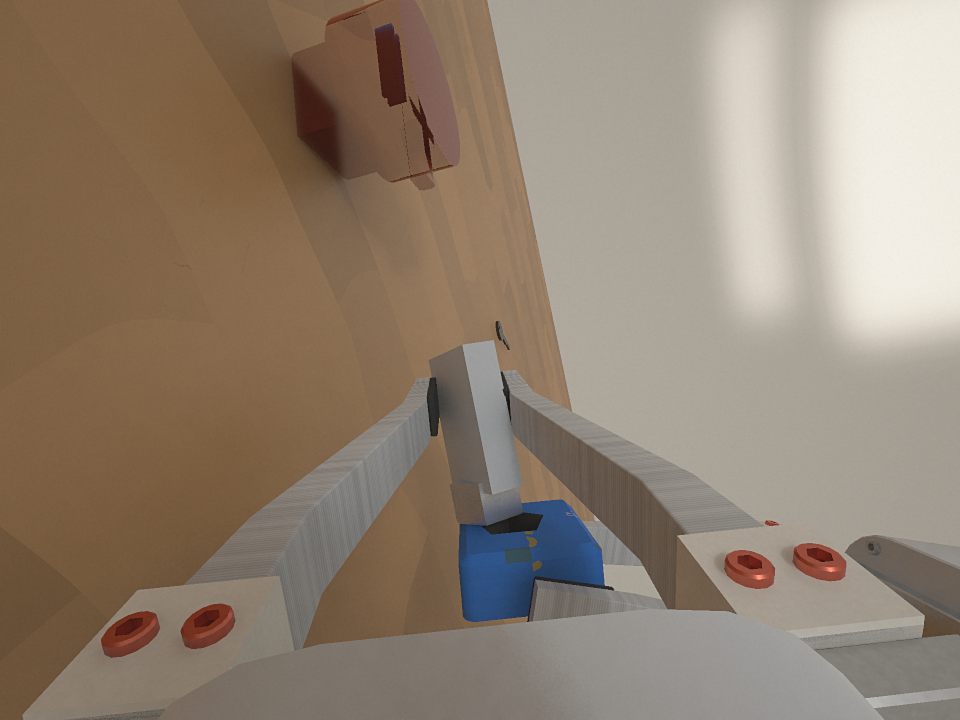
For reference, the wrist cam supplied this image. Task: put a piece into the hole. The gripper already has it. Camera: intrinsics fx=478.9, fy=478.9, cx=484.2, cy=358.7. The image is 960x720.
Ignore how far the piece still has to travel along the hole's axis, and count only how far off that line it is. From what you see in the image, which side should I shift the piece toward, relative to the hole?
The right
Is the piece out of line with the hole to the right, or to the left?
left
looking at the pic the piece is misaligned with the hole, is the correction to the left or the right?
to the right
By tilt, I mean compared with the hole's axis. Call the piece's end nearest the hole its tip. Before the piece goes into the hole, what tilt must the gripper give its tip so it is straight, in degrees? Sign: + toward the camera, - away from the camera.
-4°
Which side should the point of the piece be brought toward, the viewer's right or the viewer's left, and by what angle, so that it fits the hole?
The viewer's left, 7°
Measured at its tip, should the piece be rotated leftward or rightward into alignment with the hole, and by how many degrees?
Leftward, 7°
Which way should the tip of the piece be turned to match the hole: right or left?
Left
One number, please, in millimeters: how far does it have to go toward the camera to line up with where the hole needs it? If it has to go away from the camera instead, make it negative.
+3.0 mm
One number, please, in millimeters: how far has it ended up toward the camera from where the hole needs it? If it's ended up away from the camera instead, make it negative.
-3.0 mm
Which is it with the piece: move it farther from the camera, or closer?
Move it closer to the camera, 3.0 mm.
